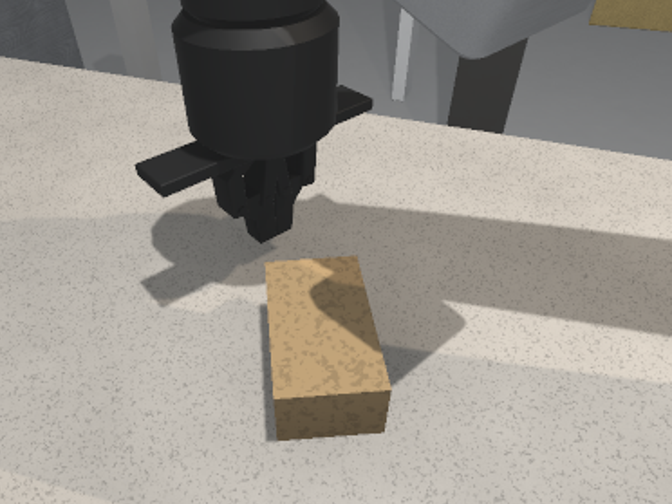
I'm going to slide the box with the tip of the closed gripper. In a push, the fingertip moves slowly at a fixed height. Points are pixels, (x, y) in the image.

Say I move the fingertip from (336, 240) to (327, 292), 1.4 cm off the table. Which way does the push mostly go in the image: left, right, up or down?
down

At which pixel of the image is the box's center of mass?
(320, 341)

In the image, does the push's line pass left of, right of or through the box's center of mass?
Through it

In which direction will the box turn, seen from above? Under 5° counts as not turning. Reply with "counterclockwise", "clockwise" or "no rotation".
no rotation
